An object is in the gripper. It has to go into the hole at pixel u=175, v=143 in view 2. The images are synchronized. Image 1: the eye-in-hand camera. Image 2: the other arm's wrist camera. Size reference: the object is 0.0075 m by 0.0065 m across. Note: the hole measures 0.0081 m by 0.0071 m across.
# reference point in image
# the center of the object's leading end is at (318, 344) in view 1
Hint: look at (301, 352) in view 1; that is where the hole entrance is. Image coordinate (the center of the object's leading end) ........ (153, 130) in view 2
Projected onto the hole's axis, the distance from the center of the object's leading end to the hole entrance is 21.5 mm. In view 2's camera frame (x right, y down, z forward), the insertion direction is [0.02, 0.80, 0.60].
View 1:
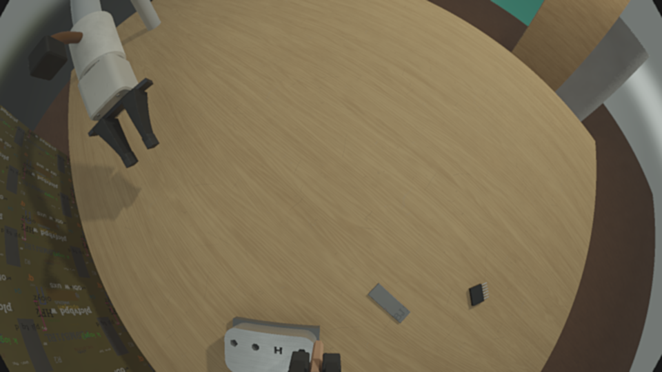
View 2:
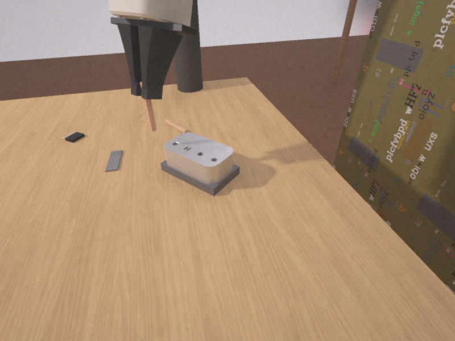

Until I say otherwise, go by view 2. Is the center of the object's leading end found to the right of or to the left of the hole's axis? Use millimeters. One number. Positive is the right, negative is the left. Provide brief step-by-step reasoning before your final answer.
Tip at (153, 130), hole at (175, 143)
Gap along the axis ≈ 21.5 mm
Pushed straight in, it lands at (156, 146)
Its miss has a component of 18.6 px to the left
Scale that way ≈ 0.84 px/mm
Offset = 18.6 / 0.84 = 22.1 mm
Answer: -22.1
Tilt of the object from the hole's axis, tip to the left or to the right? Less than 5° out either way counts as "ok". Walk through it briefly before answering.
Tip at (153, 130)
30 mm back along its center line: (148, 105)
If it were straight, that would be at (148, 105)
The difference has a component of 0.0 px to the left
At about 0.94 px/mm, that's 0.0 / 0.94 = 0.0 mm
Its rear end leans asin(0.0 / 30) = 0° that way
Answer: ok
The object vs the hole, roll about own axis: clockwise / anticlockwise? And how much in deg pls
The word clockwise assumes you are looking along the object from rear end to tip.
Hard to tell from this view: somewhere between 23° clockwise and 7° anticlockwise. I'd look again from closer, or from another side.
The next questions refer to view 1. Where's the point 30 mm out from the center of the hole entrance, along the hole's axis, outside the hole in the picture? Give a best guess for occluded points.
(297, 366)
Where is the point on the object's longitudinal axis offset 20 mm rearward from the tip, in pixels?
(317, 353)
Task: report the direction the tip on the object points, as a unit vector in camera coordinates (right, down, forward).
[-0.02, 0.34, 0.94]
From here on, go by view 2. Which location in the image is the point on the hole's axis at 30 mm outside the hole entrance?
(171, 121)
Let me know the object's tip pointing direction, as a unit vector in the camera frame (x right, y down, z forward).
[0.02, 0.80, 0.60]
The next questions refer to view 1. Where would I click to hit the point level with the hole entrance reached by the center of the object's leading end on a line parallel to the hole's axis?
(319, 336)
